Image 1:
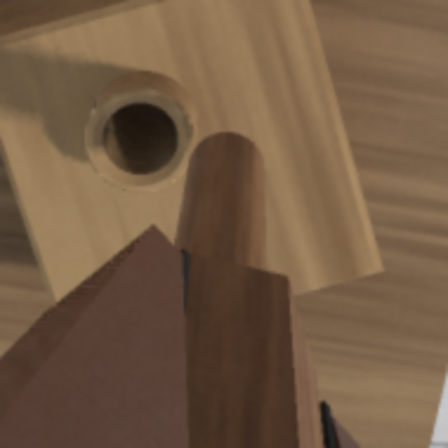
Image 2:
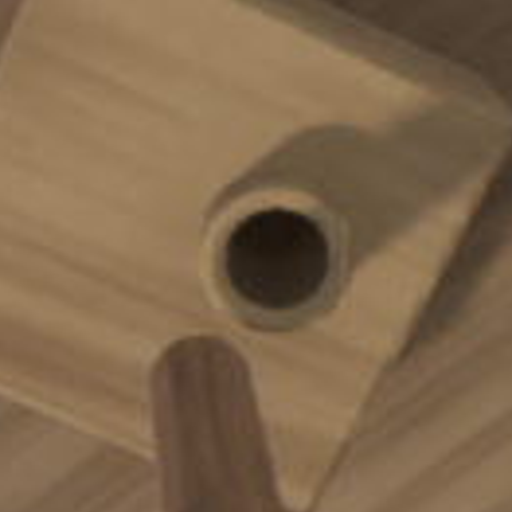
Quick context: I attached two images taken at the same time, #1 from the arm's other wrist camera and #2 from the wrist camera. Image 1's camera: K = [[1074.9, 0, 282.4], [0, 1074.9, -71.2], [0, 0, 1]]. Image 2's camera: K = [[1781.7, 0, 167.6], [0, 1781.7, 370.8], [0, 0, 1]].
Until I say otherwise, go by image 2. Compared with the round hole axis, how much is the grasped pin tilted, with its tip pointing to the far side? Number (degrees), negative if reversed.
-1
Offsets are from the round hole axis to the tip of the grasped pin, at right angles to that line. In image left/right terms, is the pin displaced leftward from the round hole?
Yes
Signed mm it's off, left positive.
9.6 mm
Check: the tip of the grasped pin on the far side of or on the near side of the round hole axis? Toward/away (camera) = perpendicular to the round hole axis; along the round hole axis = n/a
far side
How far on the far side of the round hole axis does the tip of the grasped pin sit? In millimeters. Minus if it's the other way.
8.8
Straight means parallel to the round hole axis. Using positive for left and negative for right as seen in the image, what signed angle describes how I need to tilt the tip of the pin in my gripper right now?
-2°
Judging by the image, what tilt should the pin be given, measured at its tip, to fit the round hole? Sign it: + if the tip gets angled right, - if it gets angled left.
2°
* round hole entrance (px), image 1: (139, 141)
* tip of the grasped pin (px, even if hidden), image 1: (226, 165)
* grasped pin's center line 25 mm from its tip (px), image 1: (221, 239)
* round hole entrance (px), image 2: (277, 262)
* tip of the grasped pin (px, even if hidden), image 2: (199, 380)
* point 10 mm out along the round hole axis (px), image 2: (282, 289)
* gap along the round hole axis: 9.7 mm
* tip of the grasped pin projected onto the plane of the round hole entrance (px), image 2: (198, 350)
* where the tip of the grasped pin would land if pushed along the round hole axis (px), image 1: (227, 140)
